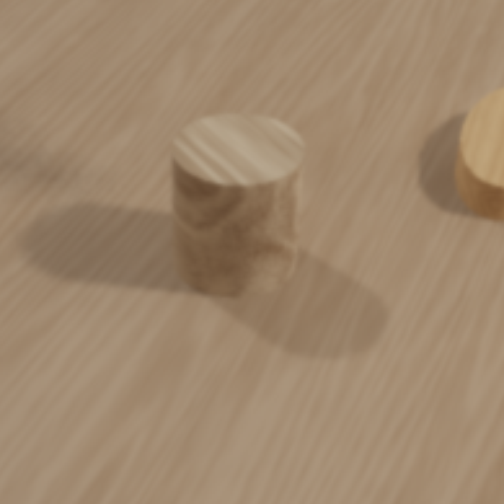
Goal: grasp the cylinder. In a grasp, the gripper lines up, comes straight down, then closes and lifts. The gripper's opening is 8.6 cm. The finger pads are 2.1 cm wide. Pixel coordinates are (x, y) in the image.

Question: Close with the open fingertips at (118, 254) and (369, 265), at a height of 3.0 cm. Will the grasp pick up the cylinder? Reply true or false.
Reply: false
